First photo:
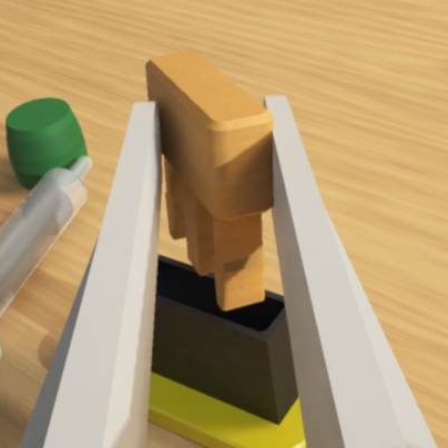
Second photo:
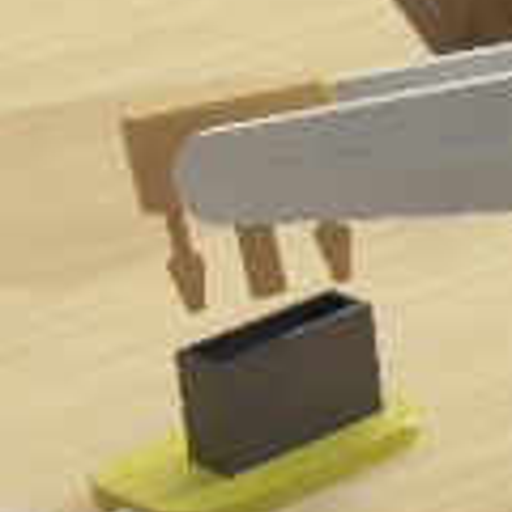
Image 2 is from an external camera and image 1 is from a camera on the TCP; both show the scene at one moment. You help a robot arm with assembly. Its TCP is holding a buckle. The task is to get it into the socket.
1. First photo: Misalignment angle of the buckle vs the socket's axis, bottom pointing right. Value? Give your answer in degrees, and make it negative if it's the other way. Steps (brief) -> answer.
Bottom at [213, 264]
30 mm back along its center line: [205, 103]
If it were straight, that would be at [187, 116]
The difference has a component of 19.7 px right
At about 6.33 px/mm, that's 19.7 / 6.33 = 3.1 mm
Its top leans asin(3.1 / 30) = 6° that way, so its bottom points left
Answer: -6
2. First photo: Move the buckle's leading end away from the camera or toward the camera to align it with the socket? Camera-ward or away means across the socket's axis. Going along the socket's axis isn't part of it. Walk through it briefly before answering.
The first photo: bottom at [213, 264], socket at [200, 291]
The second photo: bottom at [268, 291], socket at [274, 326]
Let g be the gap along the axis, d the offset away from the first photo's camera, and s the offset to the right in the first photo
s ≈ 3.2 mm
In the first photo it looks 4.1 mm out along the axis: 0.76 g + 0.66 d - 0.01 s = 4.1
In the second photo it looks -0.2 mm across the axis (right is positive): -0.98 d + 0.2 s = -0.2
Solving: g = 4.7 mm, d = 0.9 mm
Answer: Toward
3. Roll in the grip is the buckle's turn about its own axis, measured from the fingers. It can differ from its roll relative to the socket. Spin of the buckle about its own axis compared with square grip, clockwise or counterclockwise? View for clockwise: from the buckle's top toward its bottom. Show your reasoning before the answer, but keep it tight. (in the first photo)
Across its bottom, its midline runs from [193, 269] to [233, 259]
Square in the fingers, that would run from [192, 265] to [234, 262]
So it's rolled about 20° counterclockwise
Answer: Counterclockwise
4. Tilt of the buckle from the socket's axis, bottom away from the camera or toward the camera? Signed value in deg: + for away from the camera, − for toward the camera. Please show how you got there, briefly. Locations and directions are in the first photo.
If it were straight, the buckle would be seen about 51° from end-on
It's seen about 58° from end-on
Its top leans 58 - 51 = 7° away from the camera, so its bottom points toward the camera
Answer: -7
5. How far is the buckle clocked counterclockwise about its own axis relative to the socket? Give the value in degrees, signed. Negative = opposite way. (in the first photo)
-34
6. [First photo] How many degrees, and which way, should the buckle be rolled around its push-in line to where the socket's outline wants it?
34° counterclockwise.
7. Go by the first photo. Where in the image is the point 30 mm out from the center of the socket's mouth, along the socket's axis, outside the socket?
[173, 148]
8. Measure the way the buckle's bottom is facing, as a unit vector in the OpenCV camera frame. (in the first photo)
[0.03, 0.92, 0.40]
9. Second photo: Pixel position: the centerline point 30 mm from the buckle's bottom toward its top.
[228, 115]
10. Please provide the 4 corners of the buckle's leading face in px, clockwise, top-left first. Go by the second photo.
[185, 303], [348, 269], [352, 280], [187, 314]
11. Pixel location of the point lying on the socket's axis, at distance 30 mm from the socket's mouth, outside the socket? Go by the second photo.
[253, 154]
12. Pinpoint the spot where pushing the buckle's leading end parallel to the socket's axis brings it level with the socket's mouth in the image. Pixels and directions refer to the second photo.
[272, 318]
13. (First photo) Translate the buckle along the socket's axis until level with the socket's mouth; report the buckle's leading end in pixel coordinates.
[217, 284]
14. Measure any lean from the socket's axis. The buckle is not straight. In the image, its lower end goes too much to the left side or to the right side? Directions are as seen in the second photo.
right
